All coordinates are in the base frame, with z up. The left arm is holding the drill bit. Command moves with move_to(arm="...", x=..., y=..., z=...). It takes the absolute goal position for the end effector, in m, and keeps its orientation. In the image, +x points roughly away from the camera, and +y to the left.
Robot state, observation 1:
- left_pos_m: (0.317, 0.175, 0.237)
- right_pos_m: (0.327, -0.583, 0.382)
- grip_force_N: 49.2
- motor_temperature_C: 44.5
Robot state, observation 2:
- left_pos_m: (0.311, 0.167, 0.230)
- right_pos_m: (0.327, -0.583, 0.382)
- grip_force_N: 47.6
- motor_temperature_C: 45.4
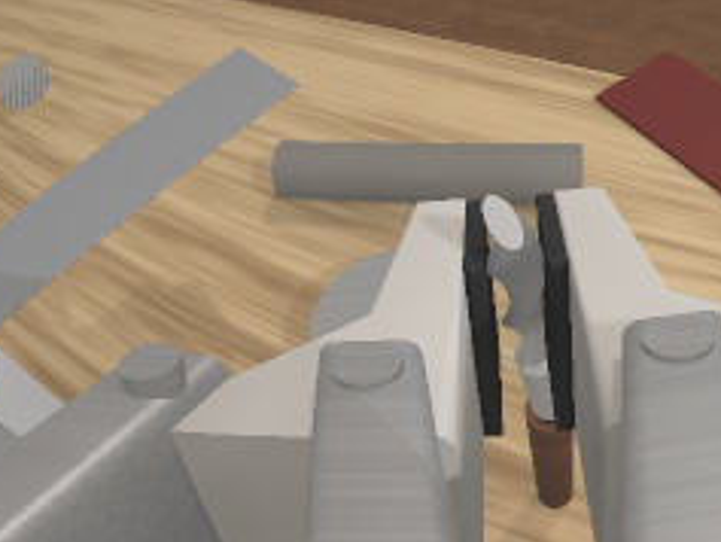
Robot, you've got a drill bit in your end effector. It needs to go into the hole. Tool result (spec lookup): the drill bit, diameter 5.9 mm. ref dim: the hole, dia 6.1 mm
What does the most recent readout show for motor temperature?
45.4 C

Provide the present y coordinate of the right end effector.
-0.583

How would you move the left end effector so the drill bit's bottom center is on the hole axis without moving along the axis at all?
move_to(arm="left", x=0.314, y=0.167, z=0.230)

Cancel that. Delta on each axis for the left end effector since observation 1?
(-0.006, -0.008, -0.007)
